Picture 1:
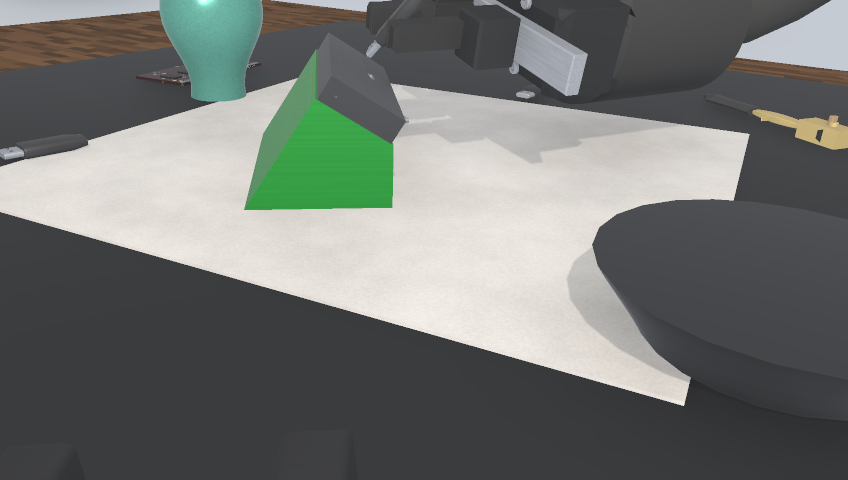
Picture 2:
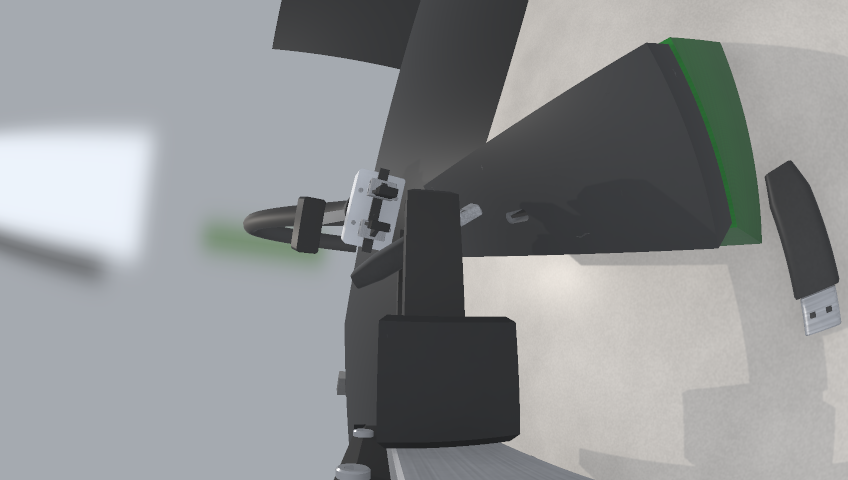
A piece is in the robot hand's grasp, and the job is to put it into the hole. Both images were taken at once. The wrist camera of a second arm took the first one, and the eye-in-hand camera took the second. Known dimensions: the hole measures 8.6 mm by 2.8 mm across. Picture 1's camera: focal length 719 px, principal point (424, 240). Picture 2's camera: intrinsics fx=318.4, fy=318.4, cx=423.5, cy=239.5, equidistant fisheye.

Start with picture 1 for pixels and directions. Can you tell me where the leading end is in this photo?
(369, 52)

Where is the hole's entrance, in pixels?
(371, 76)

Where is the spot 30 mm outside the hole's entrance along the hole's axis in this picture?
(414, 7)

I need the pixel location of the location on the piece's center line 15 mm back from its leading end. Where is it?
(395, 23)

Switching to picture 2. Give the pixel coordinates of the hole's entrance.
(516, 216)

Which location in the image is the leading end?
(476, 208)

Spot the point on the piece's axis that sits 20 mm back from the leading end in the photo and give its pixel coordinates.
(399, 253)

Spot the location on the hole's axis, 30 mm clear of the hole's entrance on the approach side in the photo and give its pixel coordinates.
(400, 277)

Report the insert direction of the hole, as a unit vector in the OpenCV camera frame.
[0.86, -0.42, 0.30]

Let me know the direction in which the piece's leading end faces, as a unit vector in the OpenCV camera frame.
[0.86, -0.51, -0.03]

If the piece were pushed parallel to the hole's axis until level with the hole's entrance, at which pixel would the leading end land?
(502, 196)

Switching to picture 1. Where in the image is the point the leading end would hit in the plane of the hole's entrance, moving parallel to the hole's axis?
(359, 69)

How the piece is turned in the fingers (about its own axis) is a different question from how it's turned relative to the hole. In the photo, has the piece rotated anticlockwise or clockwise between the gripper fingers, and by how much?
It has rotated 27° clockwise between the fingers.

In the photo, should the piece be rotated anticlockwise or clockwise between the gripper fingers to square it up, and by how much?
It should be rotated 27° anticlockwise between the fingers.

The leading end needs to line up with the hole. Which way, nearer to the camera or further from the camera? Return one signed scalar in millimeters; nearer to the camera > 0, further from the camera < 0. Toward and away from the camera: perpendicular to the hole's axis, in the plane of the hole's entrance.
-3.1

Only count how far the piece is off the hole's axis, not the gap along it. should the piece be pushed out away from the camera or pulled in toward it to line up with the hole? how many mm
pushed out away from the camera, 3.1 mm

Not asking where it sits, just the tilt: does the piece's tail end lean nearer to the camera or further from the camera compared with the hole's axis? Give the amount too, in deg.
18 degrees nearer

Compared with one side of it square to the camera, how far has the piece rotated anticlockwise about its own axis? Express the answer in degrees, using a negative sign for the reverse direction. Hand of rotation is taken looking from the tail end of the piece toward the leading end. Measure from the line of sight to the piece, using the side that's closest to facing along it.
7

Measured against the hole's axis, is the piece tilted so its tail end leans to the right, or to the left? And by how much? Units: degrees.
9 degrees right

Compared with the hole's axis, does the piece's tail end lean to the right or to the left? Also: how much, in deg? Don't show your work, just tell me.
9 degrees right

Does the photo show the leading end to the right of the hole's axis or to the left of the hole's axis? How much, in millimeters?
5.1 mm left

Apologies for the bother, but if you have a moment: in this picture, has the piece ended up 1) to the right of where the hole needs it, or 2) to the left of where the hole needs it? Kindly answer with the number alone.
2

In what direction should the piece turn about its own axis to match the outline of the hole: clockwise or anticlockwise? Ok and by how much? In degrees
4 degrees anticlockwise
